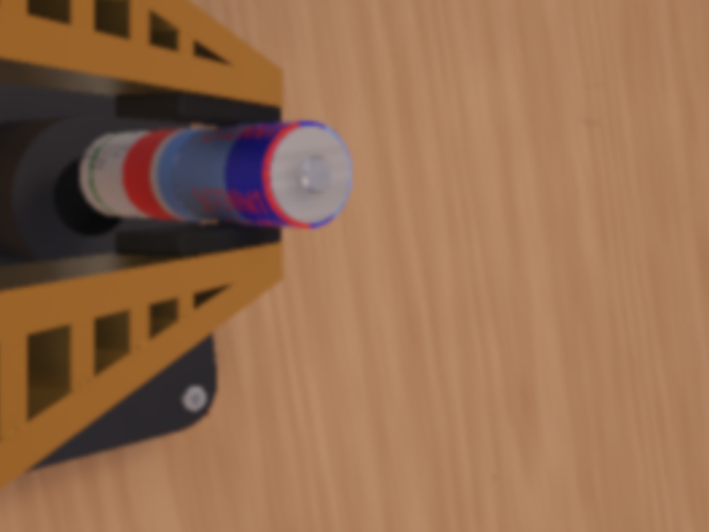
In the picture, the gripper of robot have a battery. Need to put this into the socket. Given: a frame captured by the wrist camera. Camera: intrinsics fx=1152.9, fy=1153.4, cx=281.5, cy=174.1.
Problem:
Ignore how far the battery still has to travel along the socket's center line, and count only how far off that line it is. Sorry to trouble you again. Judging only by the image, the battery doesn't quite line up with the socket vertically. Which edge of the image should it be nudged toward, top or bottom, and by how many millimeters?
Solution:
Bottom, 3.0 mm
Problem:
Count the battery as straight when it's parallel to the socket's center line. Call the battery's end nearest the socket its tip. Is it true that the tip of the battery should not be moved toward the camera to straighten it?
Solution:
Yes
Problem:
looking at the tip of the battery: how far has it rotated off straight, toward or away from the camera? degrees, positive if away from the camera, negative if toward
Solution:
-4°
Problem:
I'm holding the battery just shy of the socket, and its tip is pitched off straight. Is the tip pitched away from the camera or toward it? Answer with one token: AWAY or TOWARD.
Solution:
TOWARD
